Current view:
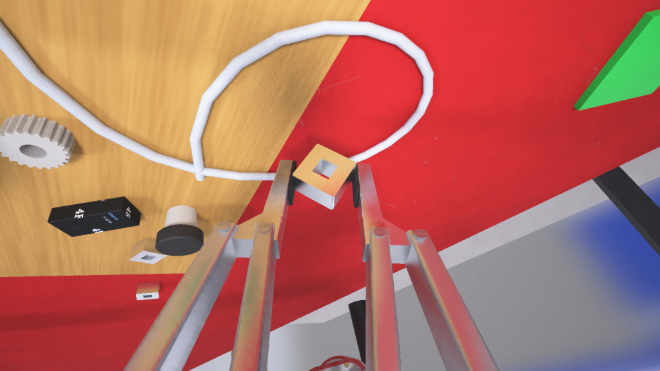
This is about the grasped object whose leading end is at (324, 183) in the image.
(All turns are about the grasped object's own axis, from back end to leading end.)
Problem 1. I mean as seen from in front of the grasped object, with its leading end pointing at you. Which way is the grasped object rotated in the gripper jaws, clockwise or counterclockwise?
counterclockwise
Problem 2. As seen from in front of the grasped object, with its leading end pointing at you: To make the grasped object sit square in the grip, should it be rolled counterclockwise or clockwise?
clockwise
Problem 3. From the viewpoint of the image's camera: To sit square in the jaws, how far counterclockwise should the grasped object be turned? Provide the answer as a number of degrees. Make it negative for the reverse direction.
29
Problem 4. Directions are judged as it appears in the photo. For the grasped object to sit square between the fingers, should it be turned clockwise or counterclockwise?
counterclockwise
